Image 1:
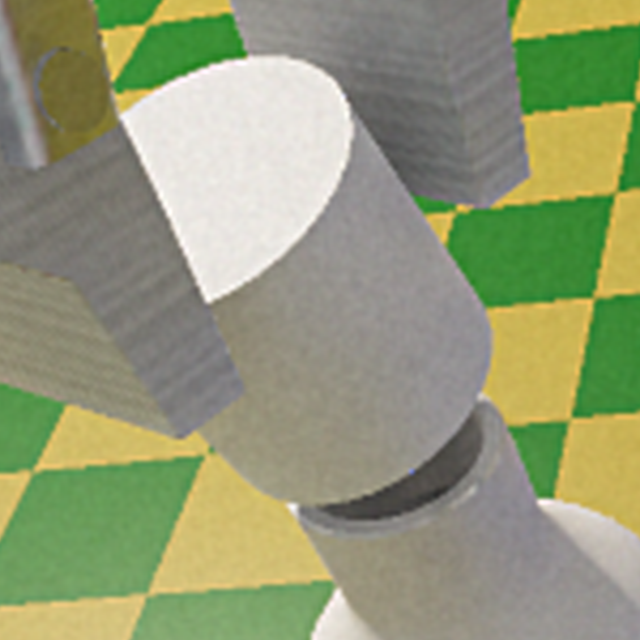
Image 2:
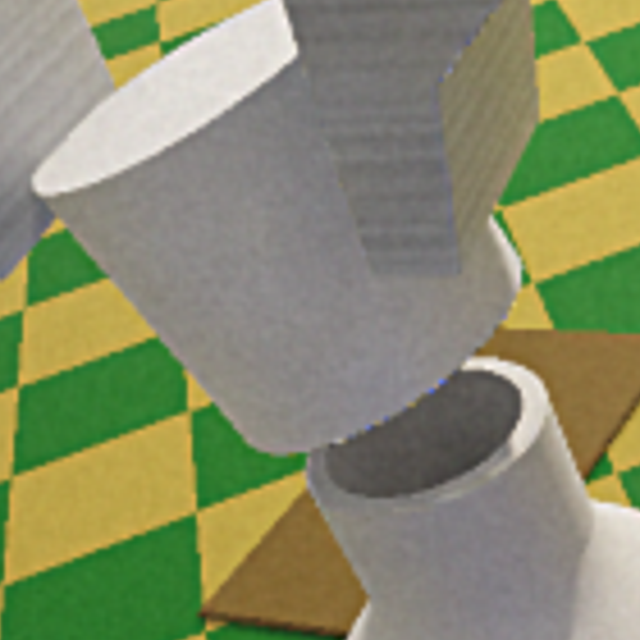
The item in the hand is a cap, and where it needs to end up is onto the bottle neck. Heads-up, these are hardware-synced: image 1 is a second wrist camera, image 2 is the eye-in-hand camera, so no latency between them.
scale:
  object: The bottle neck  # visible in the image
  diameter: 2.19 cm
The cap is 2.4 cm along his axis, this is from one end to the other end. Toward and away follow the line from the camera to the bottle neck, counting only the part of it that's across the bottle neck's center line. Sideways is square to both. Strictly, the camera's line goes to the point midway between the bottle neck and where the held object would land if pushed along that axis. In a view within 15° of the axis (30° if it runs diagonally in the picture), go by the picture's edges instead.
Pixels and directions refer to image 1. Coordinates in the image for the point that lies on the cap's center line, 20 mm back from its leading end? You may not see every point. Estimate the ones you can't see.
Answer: (226, 223)
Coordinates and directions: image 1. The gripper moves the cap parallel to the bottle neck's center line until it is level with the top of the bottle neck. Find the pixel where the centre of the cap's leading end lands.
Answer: (394, 453)
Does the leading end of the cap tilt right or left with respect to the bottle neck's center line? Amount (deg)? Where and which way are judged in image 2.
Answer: right, 10°
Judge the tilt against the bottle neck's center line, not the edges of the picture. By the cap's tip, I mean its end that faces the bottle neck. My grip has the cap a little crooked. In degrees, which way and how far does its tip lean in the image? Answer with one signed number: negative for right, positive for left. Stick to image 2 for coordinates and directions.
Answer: -10°
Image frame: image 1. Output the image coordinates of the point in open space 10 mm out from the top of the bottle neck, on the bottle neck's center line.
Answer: (351, 370)
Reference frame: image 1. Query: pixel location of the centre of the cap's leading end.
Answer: (358, 383)
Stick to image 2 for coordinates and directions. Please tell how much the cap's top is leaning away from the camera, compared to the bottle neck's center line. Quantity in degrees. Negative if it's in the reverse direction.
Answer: 7
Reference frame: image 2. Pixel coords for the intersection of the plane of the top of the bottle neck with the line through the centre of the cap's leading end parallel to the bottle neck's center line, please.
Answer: (423, 430)
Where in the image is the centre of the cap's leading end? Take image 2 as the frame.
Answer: (383, 347)
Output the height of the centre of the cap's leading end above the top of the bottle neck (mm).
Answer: 9 mm
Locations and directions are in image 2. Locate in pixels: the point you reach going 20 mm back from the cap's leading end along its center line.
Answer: (226, 134)
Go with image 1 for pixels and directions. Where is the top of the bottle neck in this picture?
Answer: (393, 453)
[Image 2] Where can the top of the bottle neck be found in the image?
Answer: (423, 430)
